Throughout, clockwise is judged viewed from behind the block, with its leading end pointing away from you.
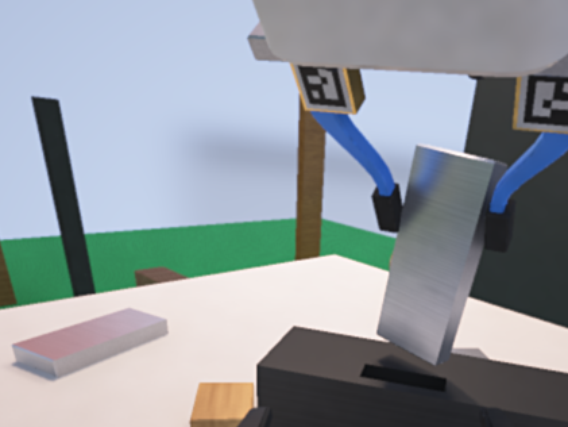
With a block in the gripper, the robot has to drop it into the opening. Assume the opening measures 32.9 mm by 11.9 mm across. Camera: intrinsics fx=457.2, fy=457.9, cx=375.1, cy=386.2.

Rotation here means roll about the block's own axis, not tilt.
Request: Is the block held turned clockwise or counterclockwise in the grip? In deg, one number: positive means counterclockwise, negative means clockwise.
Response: -17
